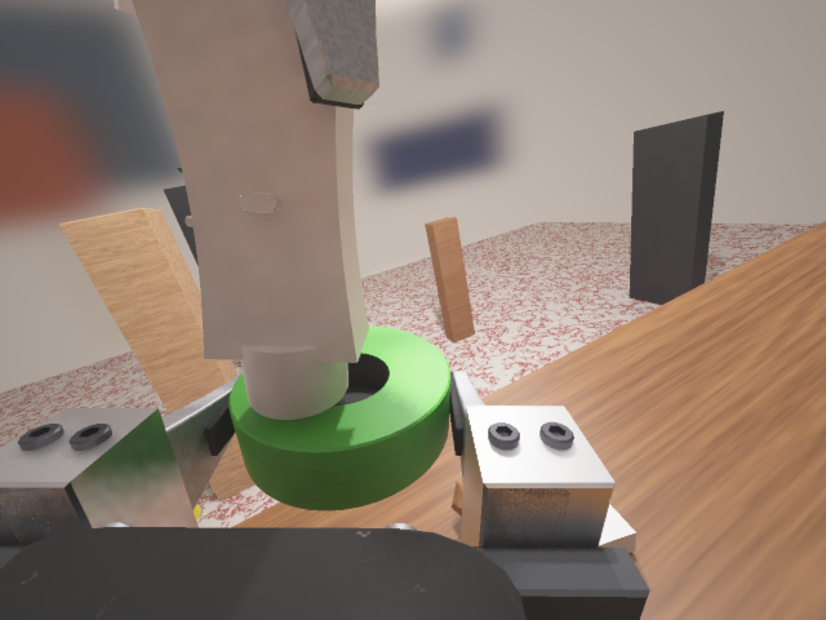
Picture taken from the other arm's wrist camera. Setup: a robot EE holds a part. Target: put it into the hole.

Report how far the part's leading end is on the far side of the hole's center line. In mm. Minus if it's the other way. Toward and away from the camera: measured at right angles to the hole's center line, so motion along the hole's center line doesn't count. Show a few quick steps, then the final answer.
Leading end at (300, 390), hole at (342, 375)
Gap along the axis ≈ 2.3 mm
Pushed straight in, it lands at (302, 399)
Its miss has a component of 15.0 px to the near side
Scale that way ≈ 2.35 px/mm
Offset = 15.0 / 2.35 = 6.4 mm
=> -6.4
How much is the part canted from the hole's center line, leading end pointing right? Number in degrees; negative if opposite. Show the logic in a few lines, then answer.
Leading end at (300, 390)
50 mm back along its center line: (273, 143)
If it were straight, that would be at (256, 141)
The difference has a component of 15.7 px right
At about 6.31 px/mm, that's 15.7 / 6.31 = 2.5 mm
Its tail end leans asin(2.5 / 50) = 3° that way, so its leading end points left
=> -3
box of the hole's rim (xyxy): [293, 352, 389, 405]
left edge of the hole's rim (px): (293, 385)
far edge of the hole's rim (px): (337, 353)
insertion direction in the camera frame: [0.02, 0.93, 0.38]
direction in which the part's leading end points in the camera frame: [-0.02, 0.94, 0.34]
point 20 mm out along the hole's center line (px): (334, 301)
